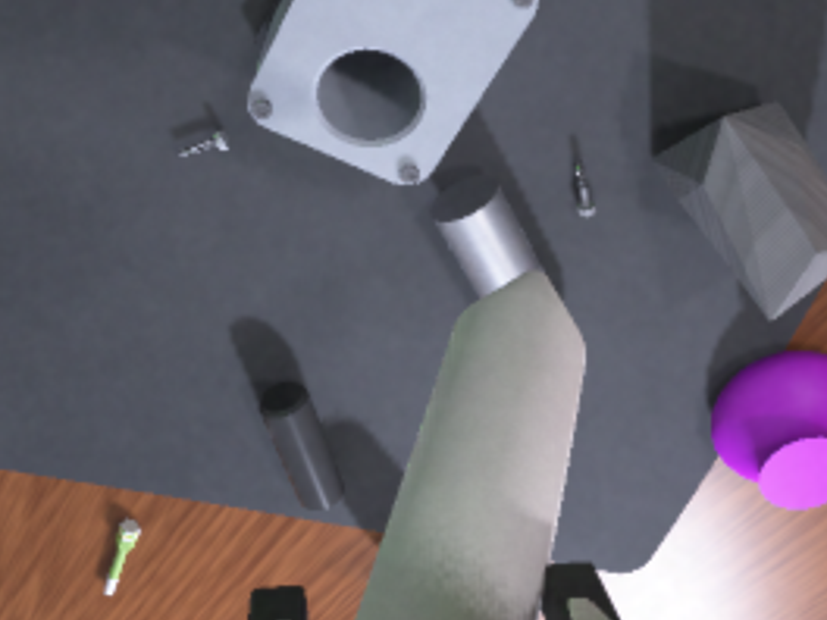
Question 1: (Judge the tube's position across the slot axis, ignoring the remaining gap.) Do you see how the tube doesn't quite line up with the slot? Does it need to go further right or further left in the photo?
It needs to go further left.

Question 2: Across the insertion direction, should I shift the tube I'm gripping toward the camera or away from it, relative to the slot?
I should shift it toward the camera.

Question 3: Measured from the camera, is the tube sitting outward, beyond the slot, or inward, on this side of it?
Outward

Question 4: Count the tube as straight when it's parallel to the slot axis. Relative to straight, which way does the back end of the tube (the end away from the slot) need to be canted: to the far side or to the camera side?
Far side

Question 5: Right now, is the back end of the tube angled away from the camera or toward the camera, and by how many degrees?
Toward the camera, 2 degrees

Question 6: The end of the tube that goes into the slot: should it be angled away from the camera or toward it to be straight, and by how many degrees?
Toward the camera, 2°

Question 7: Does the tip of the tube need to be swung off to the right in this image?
No.

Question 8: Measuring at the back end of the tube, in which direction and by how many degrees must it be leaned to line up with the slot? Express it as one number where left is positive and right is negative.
-12°

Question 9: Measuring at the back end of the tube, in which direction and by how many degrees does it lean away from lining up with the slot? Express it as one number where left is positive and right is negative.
+12°
